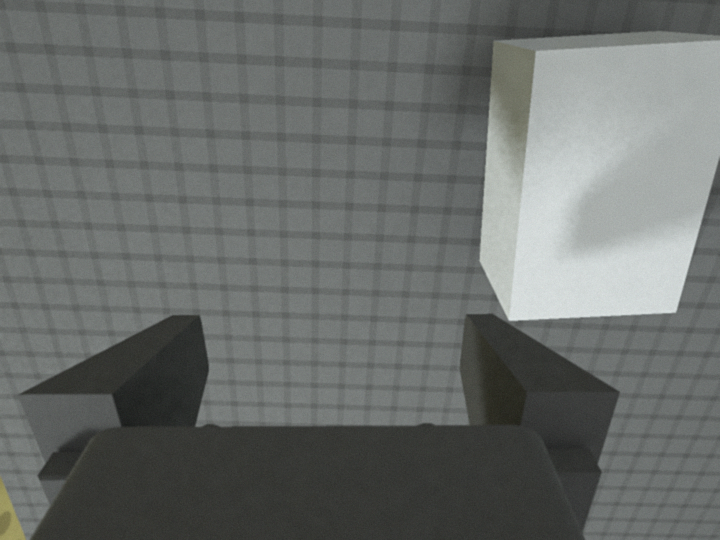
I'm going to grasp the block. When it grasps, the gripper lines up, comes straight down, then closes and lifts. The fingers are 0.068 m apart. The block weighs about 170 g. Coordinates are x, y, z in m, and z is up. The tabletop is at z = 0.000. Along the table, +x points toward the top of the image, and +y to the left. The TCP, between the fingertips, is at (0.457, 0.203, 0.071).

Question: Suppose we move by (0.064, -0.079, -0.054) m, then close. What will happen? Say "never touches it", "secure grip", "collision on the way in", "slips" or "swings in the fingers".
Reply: secure grip

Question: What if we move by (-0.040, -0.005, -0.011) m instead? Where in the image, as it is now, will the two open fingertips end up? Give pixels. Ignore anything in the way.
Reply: (249, 424) and (460, 423)

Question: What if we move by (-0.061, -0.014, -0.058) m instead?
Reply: (296, 379) and (456, 378)

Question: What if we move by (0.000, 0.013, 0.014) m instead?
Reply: (135, 375) and (419, 373)

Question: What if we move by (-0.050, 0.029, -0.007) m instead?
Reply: (143, 456) and (353, 455)

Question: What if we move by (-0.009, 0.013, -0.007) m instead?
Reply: (169, 354) and (408, 353)

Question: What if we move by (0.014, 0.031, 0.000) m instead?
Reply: (74, 296) and (345, 295)
